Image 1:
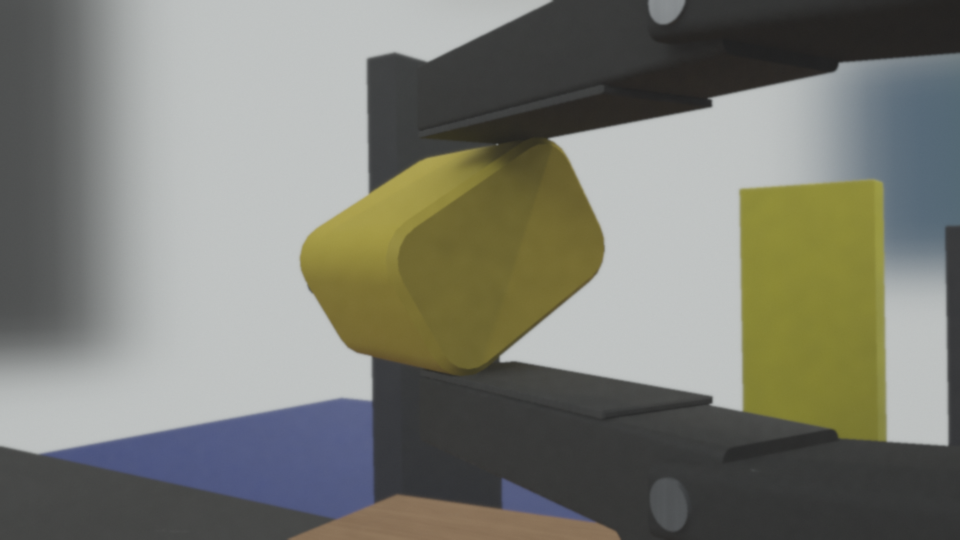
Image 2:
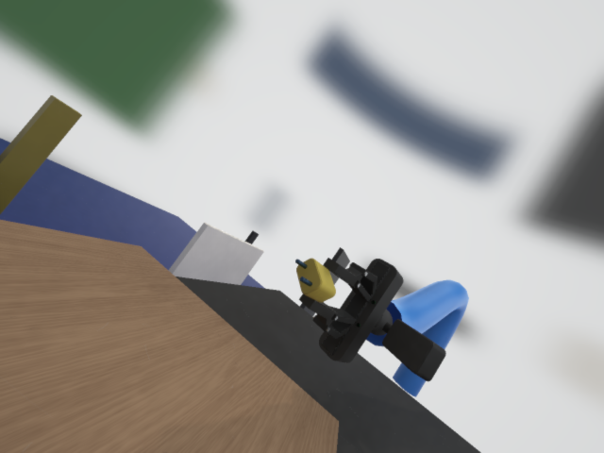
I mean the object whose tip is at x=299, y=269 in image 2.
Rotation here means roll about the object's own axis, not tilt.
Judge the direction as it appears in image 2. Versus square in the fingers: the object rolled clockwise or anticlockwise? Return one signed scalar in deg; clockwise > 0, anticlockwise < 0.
32
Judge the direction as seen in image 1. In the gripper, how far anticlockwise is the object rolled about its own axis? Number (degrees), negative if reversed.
32
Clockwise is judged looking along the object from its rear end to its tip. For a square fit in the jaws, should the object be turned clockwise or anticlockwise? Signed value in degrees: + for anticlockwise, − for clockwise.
-32
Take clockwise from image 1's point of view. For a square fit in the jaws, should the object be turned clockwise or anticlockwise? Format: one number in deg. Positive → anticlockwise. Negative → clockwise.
-32
